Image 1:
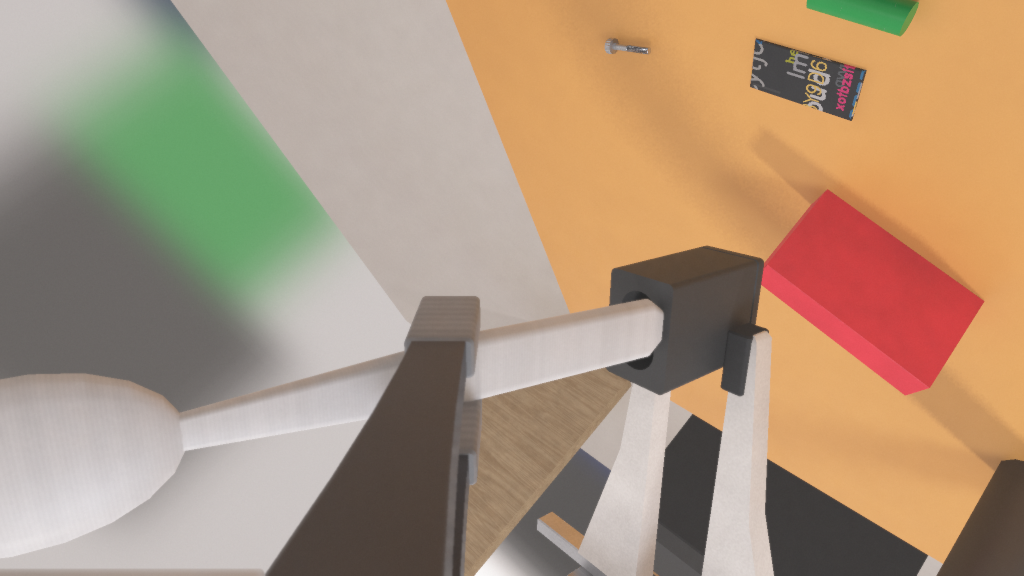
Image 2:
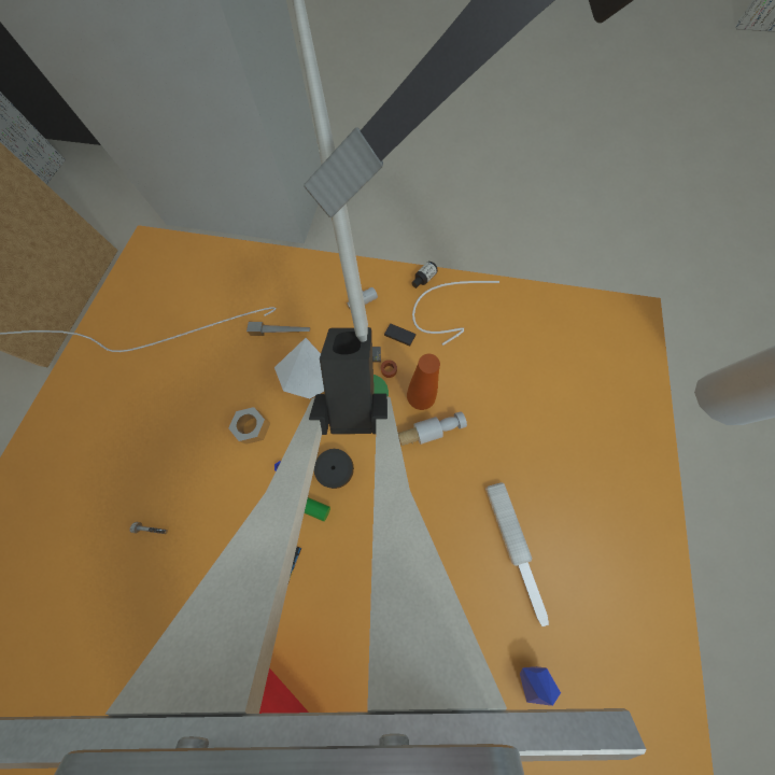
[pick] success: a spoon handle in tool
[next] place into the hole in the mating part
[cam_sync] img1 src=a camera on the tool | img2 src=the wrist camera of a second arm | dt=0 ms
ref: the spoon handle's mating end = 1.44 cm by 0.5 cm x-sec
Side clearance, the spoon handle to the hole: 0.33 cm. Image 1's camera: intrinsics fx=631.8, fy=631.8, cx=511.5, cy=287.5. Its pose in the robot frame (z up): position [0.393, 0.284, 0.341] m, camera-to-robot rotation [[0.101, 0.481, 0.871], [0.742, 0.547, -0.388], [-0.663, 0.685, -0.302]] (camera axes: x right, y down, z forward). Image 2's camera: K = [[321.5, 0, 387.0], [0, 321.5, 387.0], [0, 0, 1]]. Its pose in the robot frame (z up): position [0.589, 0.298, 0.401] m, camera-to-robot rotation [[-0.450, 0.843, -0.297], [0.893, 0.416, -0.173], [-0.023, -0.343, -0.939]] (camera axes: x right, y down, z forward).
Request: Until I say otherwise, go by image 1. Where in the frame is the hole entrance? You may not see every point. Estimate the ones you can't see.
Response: (636, 330)
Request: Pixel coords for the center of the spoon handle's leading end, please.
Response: (658, 325)
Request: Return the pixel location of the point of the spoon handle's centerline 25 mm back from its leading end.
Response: (575, 343)
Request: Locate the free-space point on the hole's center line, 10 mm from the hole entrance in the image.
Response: (609, 340)
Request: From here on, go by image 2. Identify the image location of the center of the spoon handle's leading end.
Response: (363, 337)
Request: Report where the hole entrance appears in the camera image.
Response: (347, 342)
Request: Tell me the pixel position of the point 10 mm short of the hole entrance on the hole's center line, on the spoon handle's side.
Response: (345, 320)
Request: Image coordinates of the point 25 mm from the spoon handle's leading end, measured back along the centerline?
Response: (352, 279)
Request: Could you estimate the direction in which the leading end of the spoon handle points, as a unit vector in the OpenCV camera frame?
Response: [0.13, 0.82, 0.56]
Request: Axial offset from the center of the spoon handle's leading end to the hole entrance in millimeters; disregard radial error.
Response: 0 mm
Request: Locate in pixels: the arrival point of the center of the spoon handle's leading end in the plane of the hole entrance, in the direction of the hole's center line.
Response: (363, 338)
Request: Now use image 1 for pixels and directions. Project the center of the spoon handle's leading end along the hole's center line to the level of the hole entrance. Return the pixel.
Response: (659, 324)
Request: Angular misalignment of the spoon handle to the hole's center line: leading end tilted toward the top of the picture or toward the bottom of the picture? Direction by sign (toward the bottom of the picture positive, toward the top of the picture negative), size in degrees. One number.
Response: 4.8
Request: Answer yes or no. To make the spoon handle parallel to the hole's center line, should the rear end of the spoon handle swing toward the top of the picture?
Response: No
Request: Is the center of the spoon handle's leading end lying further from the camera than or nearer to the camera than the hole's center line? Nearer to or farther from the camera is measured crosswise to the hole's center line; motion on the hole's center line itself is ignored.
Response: Nearer
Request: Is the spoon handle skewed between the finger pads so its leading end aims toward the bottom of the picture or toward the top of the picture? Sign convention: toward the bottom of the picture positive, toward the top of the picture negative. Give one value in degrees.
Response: 2.0
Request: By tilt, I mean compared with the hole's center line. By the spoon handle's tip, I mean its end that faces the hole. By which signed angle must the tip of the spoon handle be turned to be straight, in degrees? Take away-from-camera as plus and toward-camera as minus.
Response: +5.5°
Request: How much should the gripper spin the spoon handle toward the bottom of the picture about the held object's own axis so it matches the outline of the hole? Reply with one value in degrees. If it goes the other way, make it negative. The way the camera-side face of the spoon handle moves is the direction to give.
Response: 1.2
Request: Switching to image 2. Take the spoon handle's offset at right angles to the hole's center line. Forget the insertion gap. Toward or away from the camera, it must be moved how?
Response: Toward the camera
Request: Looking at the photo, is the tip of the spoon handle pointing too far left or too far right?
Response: It's pointing too far right.
